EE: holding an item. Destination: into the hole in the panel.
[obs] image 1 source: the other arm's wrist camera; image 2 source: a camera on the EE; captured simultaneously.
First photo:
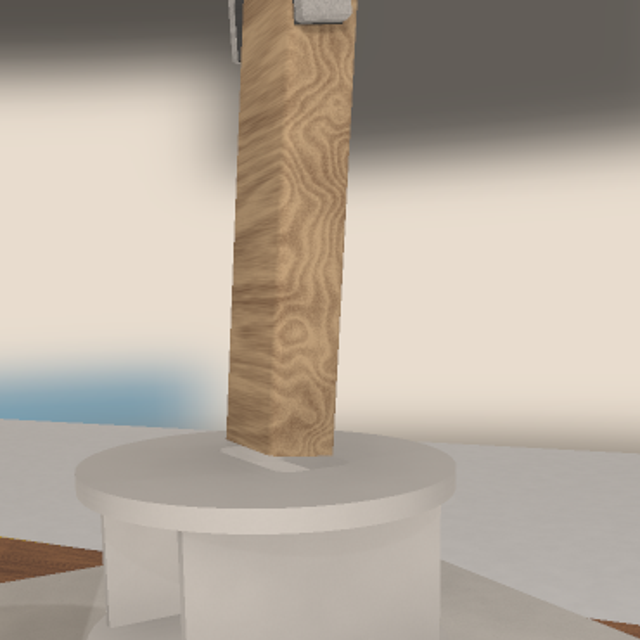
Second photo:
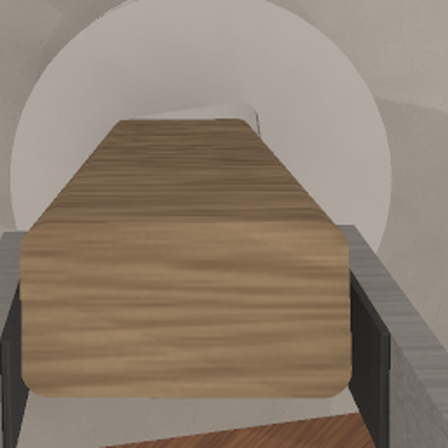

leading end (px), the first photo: [276, 446]
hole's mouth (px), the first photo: [280, 455]
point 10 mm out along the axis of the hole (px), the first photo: [279, 424]
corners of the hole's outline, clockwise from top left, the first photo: [212, 449], [278, 440], [356, 463], [282, 473]
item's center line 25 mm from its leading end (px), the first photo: [280, 366]
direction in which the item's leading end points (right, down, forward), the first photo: [-0.03, 0.99, 0.11]
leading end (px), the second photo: [181, 155]
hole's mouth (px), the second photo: [187, 151]
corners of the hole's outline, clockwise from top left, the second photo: [107, 120], [255, 99], [267, 183], [119, 203]
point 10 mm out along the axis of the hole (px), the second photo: [188, 159]
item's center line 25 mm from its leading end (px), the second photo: [181, 167]
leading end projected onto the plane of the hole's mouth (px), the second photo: [181, 153]
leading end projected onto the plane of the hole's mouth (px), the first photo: [276, 454]
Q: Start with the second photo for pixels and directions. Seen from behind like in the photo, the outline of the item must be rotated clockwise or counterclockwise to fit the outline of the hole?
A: counterclockwise
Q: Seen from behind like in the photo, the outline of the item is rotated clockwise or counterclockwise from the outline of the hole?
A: clockwise
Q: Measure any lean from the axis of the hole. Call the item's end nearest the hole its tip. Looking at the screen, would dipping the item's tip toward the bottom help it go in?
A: No
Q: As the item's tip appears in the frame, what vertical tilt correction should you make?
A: Tip tilted up
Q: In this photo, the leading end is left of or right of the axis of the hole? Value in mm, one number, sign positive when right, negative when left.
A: -1.8
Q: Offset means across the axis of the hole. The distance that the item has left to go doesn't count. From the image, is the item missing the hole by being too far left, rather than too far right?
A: Yes
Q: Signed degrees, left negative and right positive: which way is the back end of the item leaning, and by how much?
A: -2°
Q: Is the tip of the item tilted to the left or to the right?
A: The tip is tilted to the right.
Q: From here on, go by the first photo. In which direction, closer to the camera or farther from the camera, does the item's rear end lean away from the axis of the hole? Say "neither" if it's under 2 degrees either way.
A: farther
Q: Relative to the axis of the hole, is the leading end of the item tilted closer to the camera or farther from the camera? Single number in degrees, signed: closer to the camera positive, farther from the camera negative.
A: +3
